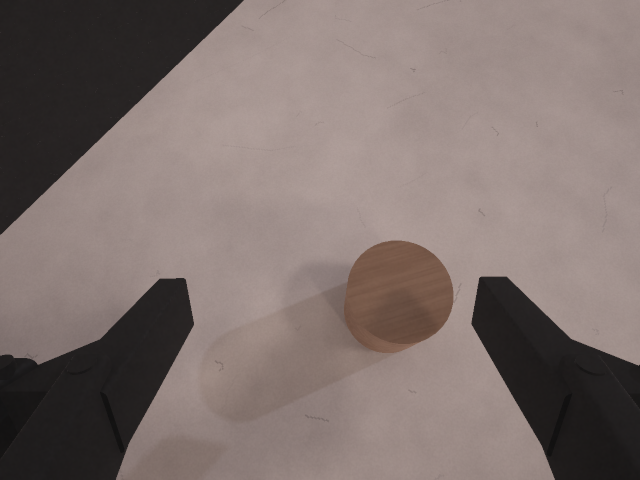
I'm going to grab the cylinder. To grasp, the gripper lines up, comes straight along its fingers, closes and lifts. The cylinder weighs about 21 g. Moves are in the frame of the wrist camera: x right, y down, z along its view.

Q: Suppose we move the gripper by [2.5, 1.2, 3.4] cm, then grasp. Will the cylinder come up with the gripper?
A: Yes
